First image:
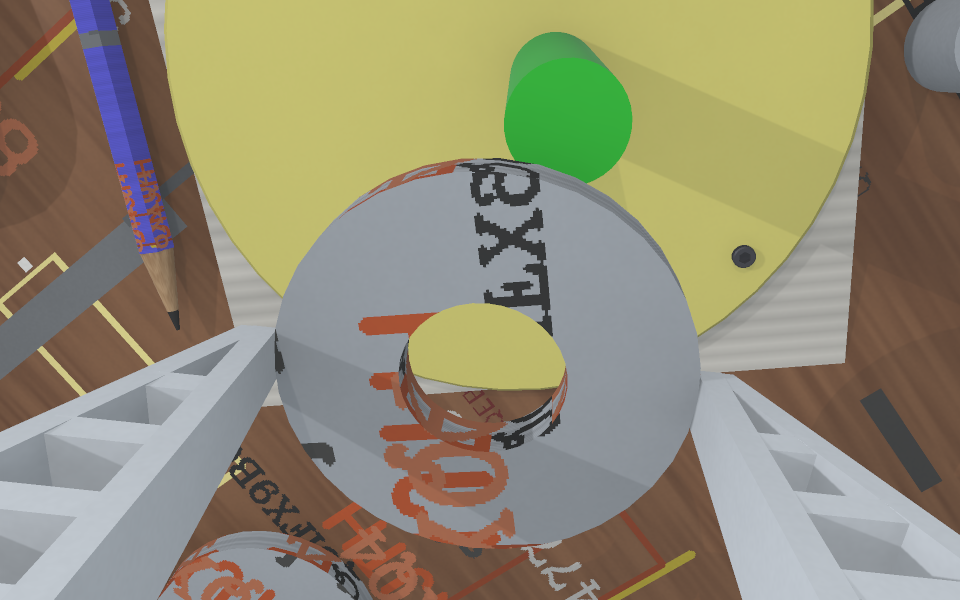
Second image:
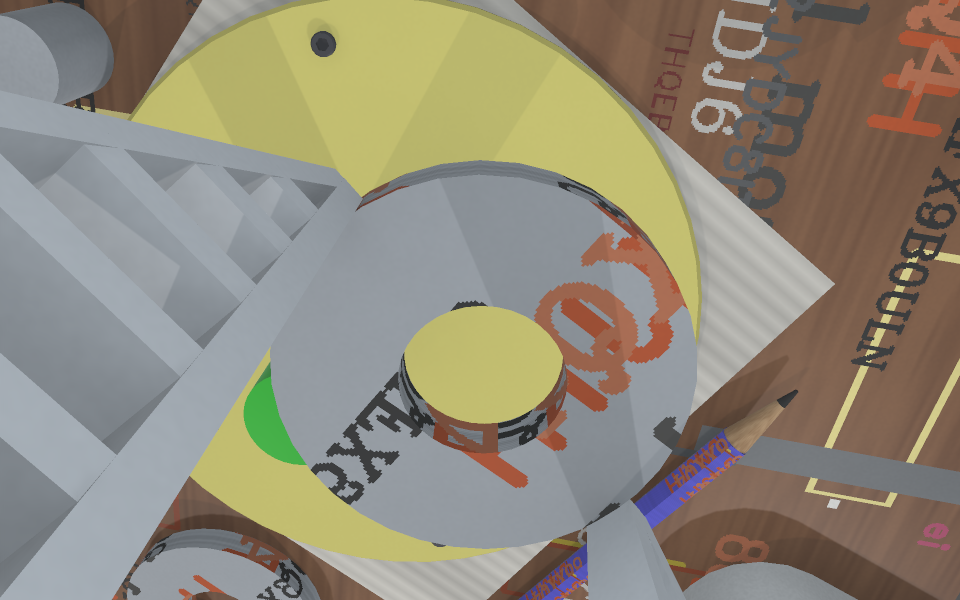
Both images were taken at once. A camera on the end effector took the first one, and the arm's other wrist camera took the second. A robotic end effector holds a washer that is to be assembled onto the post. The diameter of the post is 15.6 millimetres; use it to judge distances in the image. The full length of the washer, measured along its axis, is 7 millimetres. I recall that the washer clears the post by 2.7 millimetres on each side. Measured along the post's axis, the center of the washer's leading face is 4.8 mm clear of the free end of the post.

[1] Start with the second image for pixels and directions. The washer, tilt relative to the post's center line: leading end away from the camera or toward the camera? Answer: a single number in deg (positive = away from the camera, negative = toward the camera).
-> 0
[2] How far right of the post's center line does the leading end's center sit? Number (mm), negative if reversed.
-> 21.8
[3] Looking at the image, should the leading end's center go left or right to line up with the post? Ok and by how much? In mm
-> Left, 21.8 mm
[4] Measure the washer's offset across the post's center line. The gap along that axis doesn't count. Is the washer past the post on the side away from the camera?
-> No
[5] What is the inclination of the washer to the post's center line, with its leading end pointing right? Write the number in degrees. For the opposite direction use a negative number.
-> -2
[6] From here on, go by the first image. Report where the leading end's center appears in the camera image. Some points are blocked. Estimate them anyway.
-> (486, 354)
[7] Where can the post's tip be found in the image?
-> (567, 124)
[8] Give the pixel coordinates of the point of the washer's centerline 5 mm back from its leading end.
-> (483, 373)
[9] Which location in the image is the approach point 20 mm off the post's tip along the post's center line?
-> (578, 160)
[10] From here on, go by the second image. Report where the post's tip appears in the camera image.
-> (296, 420)
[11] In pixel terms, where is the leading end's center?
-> (483, 356)
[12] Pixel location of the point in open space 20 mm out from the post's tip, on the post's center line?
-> (251, 507)
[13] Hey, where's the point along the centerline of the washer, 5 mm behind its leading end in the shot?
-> (482, 375)
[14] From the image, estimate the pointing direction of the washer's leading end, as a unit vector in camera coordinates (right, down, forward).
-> [0.02, -0.41, 0.91]
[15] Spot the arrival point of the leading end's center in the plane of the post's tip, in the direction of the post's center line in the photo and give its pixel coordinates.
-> (485, 340)
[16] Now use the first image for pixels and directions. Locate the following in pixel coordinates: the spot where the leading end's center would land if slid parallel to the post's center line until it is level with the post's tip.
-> (488, 339)
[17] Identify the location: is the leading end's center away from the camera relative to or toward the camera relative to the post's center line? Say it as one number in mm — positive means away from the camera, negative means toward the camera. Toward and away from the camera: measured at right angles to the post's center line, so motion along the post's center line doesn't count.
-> 29.1
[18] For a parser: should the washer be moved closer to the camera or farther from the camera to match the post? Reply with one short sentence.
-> It should be moved closer to the camera.
